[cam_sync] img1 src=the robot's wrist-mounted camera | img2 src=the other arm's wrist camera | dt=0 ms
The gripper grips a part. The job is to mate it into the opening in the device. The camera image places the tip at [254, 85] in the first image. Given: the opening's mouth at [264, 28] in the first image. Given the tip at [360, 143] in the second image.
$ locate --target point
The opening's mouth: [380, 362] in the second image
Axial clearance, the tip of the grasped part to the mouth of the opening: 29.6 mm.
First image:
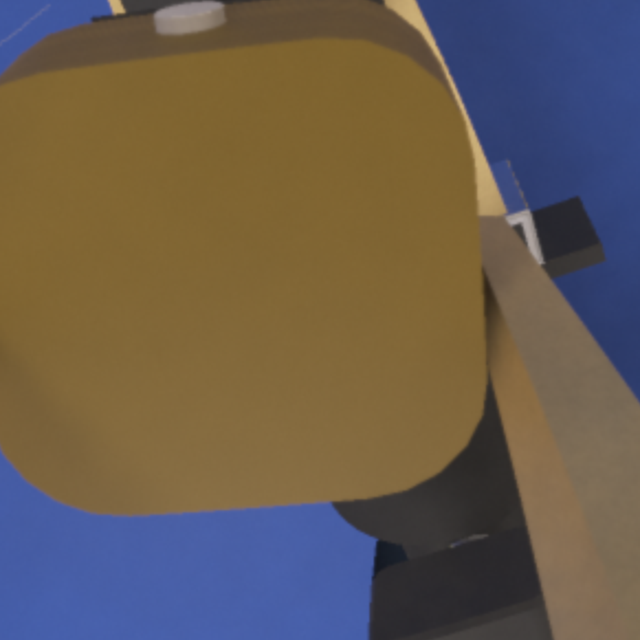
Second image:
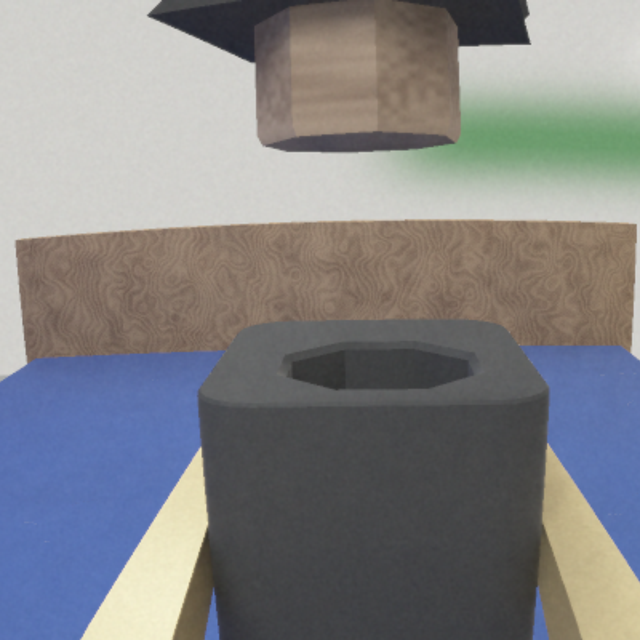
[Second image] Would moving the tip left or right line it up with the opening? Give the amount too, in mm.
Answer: right, 2 mm
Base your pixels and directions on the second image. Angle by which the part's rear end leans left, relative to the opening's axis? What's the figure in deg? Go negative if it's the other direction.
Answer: 1
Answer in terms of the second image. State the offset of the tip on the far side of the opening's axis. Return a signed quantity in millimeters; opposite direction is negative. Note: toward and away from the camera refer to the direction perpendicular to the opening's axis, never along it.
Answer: 0
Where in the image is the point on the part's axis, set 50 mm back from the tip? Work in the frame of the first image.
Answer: [235, 189]
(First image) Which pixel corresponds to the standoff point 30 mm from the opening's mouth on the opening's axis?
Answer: [266, 81]
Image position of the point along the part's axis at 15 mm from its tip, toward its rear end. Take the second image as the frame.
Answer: [357, 32]
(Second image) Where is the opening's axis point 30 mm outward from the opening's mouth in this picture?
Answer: [377, 140]
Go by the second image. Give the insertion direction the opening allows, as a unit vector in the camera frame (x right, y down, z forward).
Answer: [0.01, 0.94, 0.35]
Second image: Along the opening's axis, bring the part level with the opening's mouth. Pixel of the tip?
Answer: [364, 362]
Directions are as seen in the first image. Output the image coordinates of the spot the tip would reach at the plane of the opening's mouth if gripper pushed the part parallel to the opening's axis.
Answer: [253, 32]
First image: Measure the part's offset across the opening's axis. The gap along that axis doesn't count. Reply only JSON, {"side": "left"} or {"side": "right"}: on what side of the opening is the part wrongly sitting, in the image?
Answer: {"side": "left"}
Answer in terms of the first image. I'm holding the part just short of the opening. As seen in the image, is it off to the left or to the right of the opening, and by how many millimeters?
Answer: To the left, 2 mm
